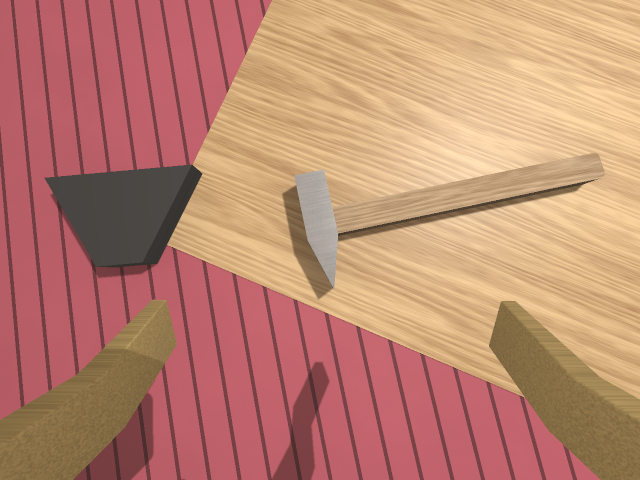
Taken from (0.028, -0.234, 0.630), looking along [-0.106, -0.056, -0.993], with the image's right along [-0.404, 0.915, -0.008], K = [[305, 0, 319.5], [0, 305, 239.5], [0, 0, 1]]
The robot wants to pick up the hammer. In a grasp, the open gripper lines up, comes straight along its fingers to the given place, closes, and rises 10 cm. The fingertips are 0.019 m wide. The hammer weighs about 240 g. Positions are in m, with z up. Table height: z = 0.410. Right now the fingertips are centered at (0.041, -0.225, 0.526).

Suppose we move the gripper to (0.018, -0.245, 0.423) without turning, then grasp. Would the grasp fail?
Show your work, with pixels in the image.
Open fingertips: (235, 255) and (393, 255)
Their height above the table: 0.013 m
Way in: clear.
The fingers overlap it by 0.013 m from their tips.
Width at the pads: 0.017 m
Once gripped, the pads press on it about 15° from head-on.
Weight: about 240 g
Center of mass: (338, 217)
The pads can hold that.
Answer: No

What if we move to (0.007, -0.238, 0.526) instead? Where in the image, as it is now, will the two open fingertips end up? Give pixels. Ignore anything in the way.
(181, 213) and (490, 213)

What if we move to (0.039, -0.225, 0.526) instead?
(175, 315) and (497, 317)

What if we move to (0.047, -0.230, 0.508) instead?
(175, 325) and (450, 326)
